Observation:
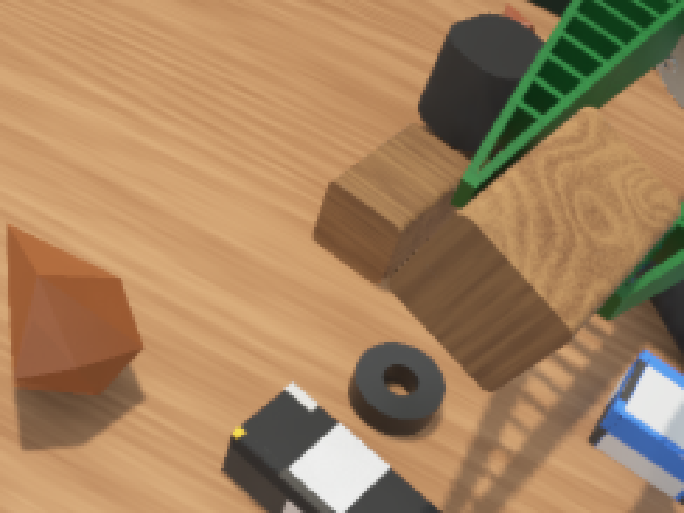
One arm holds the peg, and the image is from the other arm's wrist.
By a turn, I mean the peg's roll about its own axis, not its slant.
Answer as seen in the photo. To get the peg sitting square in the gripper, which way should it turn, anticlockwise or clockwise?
anticlockwise
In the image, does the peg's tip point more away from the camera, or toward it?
toward
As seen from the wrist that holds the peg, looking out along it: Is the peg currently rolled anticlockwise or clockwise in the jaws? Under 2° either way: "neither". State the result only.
anticlockwise
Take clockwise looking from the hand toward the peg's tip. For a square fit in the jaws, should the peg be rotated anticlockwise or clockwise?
clockwise
